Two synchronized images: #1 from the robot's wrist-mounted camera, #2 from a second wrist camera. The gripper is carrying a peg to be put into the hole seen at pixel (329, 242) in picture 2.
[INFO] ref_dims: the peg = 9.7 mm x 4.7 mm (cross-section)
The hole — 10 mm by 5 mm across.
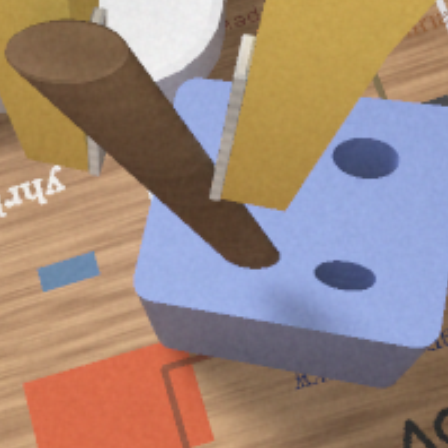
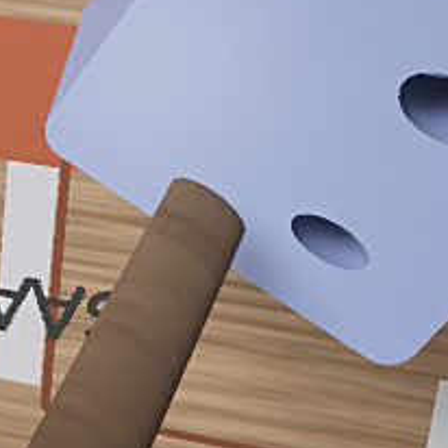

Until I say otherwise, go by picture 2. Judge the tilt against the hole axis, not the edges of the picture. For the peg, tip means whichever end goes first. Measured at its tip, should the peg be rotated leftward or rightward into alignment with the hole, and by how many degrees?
Leftward, 12°
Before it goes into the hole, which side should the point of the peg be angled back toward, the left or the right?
It should be angled back toward the left.
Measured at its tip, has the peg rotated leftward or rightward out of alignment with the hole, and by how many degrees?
Rightward, 12°
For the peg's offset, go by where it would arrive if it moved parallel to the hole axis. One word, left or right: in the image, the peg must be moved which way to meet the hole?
right
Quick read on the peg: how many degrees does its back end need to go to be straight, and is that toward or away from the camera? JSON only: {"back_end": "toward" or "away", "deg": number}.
{"back_end": "toward", "deg": 4}
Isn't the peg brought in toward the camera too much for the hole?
Yes
